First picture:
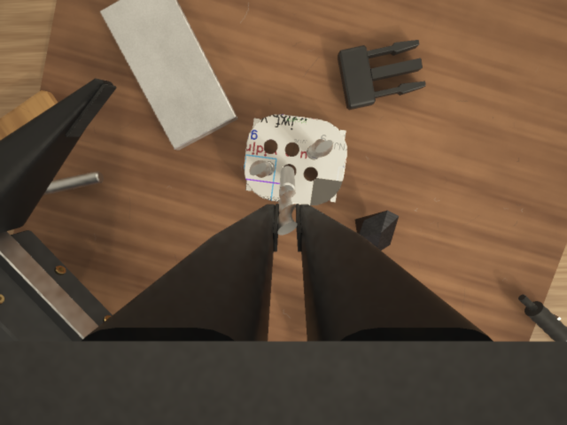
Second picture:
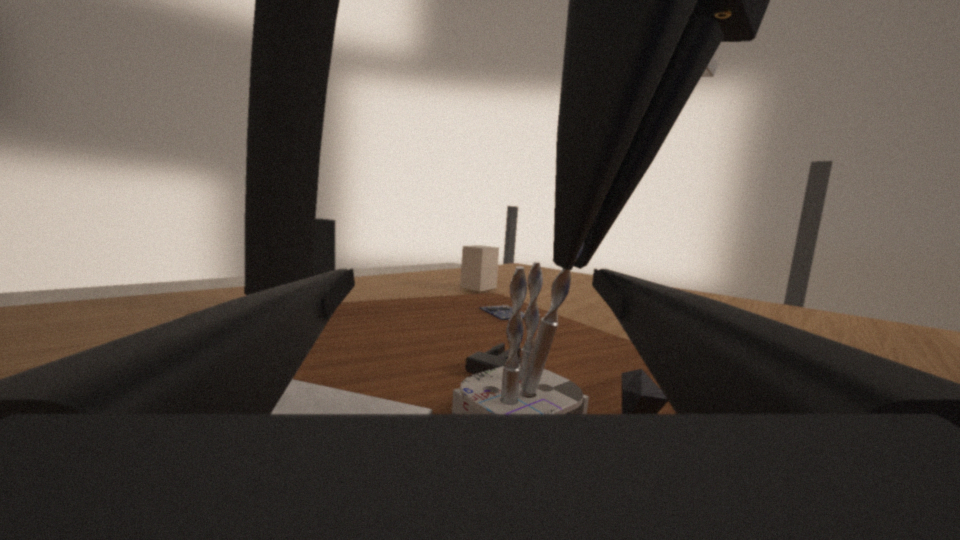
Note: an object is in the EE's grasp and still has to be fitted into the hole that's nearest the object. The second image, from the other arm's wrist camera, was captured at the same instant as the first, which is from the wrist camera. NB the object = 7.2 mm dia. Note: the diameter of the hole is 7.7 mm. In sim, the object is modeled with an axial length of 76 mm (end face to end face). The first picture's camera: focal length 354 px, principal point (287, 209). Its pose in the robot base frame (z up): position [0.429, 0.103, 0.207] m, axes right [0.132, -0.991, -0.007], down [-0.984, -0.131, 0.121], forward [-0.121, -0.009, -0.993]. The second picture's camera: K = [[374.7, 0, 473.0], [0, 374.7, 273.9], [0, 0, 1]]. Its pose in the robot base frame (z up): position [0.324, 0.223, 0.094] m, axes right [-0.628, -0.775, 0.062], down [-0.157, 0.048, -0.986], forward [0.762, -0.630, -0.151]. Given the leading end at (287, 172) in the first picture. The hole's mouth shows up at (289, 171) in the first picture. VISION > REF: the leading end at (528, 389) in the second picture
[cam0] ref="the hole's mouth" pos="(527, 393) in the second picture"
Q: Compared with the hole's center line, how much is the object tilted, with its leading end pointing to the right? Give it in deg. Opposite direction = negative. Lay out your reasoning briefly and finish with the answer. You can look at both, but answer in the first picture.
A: Leading end at (287, 172)
50 mm back along its center line: (287, 203)
If it were straight, that would be at (286, 174)
The difference has a component of 0.9 px to the right
At about 2.59 px/mm, that's 0.9 / 2.59 = 0.3 mm
Its rear end leans asin(0.3 / 50) = 0° that way
Answer: 0
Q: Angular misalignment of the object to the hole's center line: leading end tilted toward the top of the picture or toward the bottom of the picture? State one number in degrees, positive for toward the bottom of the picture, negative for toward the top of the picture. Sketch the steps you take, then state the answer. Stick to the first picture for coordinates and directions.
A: Leading end at (287, 172)
50 mm back along its center line: (287, 203)
If it were straight, that would be at (286, 174)
The difference has a component of 28.5 px toward the bottom of the picture
At about 2.59 px/mm, that's 28.5 / 2.59 = 11.0 mm
Its rear end leans asin(11.0 / 50) = 13° that way, so its leading end points toward the top of the picture
Answer: -13
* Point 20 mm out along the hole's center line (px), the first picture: (289, 171)
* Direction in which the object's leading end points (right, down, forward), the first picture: [0.00, -0.34, 0.94]
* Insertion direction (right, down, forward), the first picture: [0.01, -0.12, 0.99]
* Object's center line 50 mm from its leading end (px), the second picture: (561, 284)
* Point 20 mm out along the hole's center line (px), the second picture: (531, 350)
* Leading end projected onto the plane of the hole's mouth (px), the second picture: (527, 394)
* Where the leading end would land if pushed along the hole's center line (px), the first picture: (287, 172)
